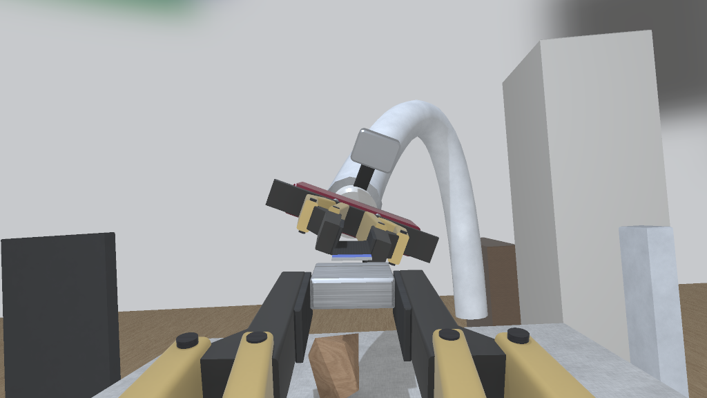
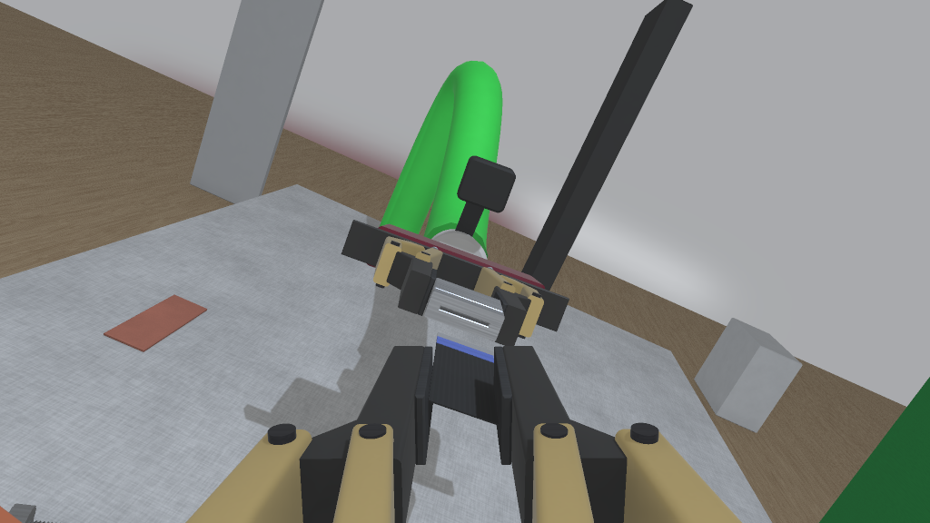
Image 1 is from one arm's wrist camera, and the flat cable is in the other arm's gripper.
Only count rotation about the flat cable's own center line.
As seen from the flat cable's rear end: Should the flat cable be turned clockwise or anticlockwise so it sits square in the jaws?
anticlockwise
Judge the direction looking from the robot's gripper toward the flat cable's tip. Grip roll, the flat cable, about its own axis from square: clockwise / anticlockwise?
clockwise
